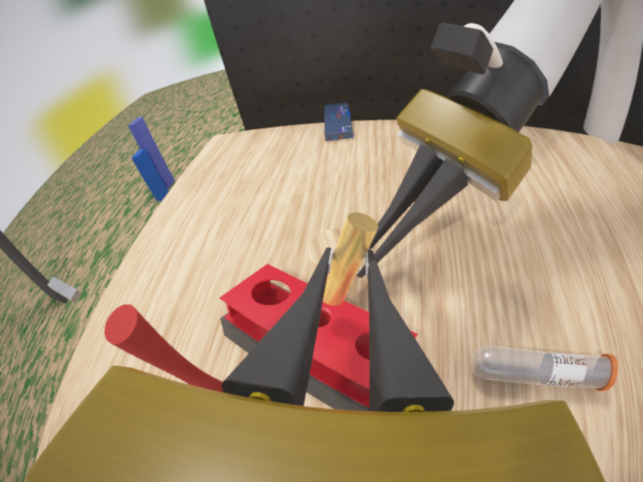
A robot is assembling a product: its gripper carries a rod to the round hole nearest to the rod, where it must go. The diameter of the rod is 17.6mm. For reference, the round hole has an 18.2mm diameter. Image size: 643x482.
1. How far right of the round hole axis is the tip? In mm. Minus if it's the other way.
+8.7

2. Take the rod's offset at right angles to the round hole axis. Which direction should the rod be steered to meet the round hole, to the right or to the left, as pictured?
It should be steered to the left.

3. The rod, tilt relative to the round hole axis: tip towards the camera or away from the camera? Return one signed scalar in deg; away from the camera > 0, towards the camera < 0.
+5

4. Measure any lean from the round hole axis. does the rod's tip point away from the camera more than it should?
yes

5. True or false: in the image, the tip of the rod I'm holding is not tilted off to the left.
False

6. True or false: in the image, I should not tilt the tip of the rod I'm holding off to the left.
True

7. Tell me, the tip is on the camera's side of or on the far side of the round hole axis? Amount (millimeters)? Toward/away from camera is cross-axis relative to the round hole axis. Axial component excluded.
Camera's side, 1.2 mm

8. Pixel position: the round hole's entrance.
x=317, y=317

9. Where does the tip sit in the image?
x=331, y=295

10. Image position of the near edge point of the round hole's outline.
x=317, y=326

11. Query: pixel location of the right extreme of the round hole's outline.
x=330, y=317

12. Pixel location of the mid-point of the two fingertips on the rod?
x=349, y=252

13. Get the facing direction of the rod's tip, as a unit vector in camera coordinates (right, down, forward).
[-0.26, 0.76, 0.59]

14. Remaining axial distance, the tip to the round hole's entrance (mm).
22.8 mm

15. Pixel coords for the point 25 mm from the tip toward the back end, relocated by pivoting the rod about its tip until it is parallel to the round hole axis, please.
x=333, y=264

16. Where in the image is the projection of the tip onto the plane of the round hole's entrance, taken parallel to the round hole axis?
x=330, y=318
